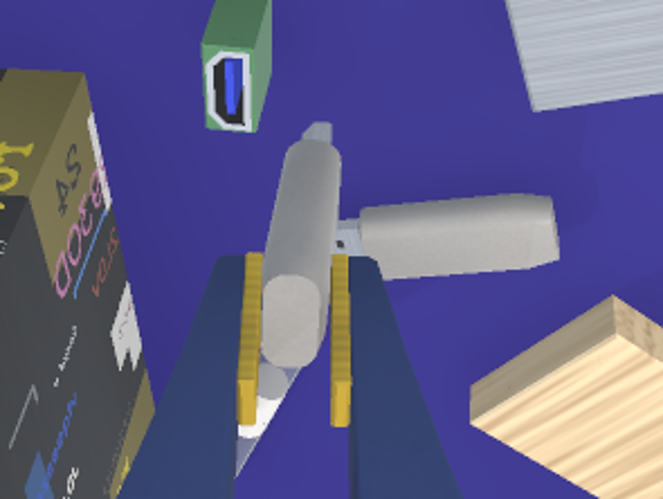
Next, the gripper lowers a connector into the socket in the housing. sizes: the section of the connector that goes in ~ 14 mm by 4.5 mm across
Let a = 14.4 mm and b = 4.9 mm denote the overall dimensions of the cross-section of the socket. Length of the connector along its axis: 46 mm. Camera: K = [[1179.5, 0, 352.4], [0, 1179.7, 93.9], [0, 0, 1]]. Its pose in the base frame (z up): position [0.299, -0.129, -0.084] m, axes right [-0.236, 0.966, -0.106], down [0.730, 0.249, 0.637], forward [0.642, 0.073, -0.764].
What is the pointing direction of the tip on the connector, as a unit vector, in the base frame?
[0.31, 0.01, -0.95]
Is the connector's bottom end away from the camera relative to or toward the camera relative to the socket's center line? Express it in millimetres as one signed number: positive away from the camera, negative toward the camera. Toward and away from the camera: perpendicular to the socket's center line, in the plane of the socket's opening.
0.7
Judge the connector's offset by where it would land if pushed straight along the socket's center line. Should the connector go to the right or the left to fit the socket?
It should go to the left.
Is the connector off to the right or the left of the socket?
It's off to the right.
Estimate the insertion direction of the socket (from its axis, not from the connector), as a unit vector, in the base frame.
[0.00, 0.00, -1.00]
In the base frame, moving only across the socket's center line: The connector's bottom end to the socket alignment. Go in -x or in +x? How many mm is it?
0.4 mm -x
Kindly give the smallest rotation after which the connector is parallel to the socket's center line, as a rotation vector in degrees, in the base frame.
[-1, 18, 0]
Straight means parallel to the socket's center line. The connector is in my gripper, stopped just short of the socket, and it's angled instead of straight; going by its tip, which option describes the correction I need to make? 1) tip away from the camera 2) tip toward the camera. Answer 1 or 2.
2
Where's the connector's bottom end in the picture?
(315, 161)
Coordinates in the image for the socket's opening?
(228, 91)
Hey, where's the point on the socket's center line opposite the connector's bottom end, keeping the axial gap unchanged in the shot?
(216, 134)
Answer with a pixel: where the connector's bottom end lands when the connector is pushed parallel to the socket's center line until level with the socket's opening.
(324, 117)
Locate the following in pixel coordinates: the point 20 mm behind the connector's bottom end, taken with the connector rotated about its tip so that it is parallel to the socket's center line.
(298, 253)
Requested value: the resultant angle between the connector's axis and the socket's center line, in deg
18
